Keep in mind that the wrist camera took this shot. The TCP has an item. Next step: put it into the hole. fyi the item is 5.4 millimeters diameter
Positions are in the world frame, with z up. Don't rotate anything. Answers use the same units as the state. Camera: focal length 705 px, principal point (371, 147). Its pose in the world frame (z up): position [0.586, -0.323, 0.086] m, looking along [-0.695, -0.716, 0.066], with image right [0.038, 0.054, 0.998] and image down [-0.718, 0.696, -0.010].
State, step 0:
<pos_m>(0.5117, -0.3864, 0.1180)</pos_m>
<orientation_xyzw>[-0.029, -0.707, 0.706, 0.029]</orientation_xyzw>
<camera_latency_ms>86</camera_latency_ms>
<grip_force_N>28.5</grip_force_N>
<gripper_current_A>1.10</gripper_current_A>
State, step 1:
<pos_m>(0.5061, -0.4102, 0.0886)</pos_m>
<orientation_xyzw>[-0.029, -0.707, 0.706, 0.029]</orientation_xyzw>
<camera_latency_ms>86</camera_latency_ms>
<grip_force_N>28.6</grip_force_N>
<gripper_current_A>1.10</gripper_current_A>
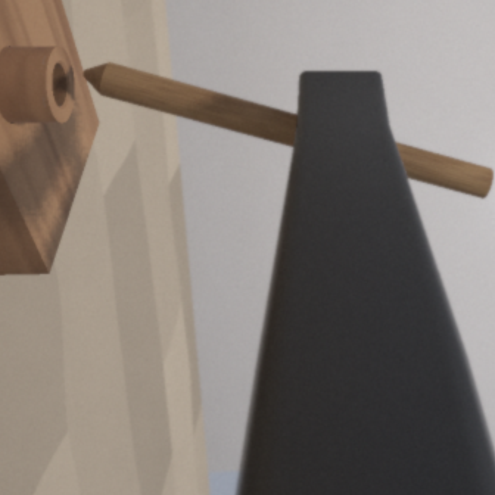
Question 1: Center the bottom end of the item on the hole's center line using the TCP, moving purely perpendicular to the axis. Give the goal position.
(0.5063, -0.4071, 0.0886)
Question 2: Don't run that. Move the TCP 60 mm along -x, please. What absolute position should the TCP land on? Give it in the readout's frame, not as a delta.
(0.4461, -0.4102, 0.0886)
